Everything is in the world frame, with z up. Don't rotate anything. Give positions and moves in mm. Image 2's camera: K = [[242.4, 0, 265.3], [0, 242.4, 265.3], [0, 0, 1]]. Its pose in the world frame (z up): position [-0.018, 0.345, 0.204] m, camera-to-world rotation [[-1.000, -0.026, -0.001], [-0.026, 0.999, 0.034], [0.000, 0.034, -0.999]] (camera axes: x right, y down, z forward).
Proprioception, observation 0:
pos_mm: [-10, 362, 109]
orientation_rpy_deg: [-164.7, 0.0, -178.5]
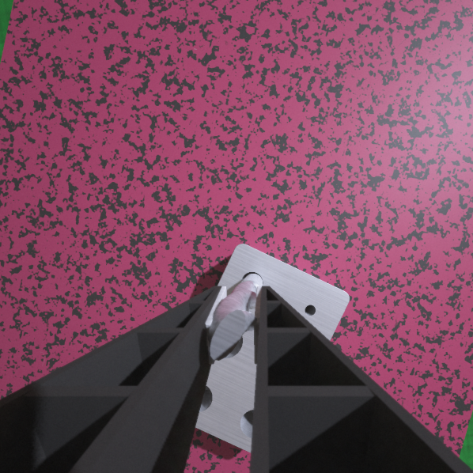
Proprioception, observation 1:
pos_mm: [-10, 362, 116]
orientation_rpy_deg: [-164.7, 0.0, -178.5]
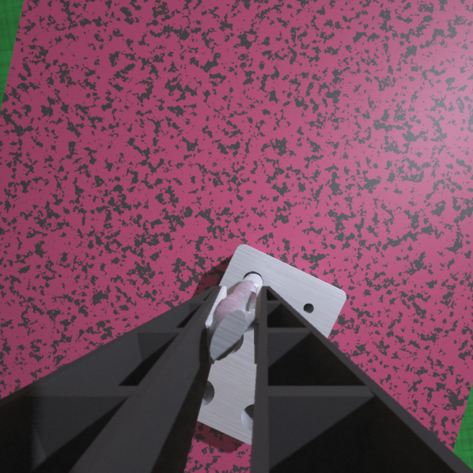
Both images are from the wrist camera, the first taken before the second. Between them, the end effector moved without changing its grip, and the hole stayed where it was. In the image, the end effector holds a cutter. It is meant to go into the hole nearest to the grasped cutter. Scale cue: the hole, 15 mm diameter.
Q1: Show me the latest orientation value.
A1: [-164.7, 0.0, -178.5]
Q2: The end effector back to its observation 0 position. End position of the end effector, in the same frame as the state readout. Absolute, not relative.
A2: [-10, 362, 109]
